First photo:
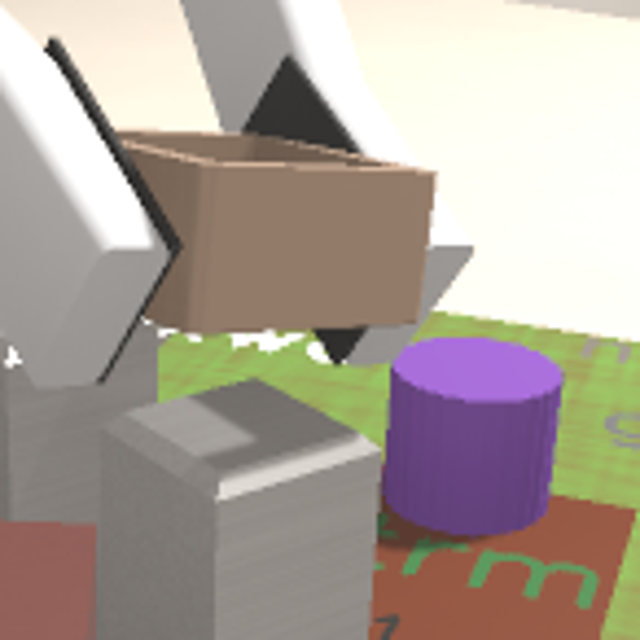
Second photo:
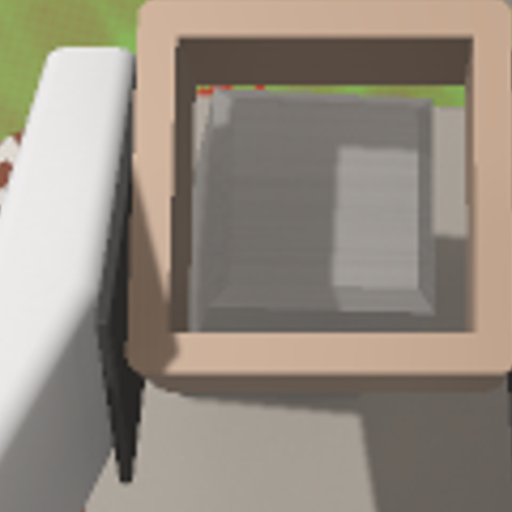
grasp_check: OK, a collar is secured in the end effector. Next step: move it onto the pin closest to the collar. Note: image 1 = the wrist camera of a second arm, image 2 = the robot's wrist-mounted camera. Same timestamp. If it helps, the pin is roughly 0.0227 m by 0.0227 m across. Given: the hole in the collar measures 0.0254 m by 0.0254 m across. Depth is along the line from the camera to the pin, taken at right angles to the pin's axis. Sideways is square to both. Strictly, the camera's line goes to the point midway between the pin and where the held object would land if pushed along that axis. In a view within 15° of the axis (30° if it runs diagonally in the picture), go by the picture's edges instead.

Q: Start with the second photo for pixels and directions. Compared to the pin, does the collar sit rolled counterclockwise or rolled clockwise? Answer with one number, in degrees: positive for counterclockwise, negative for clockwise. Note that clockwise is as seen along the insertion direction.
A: 0
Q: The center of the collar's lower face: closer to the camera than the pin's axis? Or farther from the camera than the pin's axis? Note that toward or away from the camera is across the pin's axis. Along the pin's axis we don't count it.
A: Closer
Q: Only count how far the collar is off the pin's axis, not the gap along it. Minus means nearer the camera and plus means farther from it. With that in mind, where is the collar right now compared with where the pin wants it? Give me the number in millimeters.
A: -6 mm
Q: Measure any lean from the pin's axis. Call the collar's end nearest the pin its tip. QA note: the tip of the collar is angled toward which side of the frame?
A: Right
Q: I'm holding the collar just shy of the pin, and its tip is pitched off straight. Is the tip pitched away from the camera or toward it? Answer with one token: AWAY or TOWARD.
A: AWAY
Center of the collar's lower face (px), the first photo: (221, 298)
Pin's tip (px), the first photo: (239, 421)
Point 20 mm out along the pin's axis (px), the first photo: (244, 250)
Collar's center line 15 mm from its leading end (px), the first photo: (235, 164)
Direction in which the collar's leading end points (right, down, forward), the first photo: [-0.09, 0.96, 0.28]
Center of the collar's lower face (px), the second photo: (329, 217)
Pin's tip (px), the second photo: (326, 194)
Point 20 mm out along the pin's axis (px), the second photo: (355, 135)
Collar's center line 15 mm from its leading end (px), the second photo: (324, 185)
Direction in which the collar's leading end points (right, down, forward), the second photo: [0.00, 0.25, 0.97]
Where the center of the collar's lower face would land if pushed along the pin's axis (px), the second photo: (312, 249)
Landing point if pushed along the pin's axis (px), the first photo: (219, 402)
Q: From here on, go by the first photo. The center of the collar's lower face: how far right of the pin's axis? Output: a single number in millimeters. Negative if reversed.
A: -2
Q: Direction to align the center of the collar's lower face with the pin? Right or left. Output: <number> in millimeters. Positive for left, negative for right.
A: -2
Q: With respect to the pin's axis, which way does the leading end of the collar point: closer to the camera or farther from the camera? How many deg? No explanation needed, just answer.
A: Closer, 9°
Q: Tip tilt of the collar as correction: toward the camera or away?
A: As correction, the tip should be tilted 9° away from the camera.
